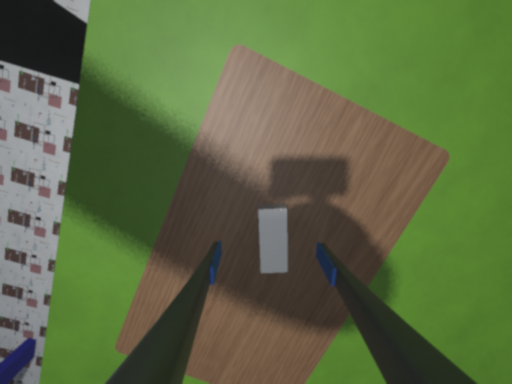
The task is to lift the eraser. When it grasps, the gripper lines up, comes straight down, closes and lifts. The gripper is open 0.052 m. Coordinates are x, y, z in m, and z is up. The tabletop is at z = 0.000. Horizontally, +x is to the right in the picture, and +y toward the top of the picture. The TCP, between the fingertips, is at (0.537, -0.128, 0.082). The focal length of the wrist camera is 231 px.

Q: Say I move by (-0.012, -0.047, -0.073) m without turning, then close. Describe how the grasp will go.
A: A finger hits the eraser on the way in.
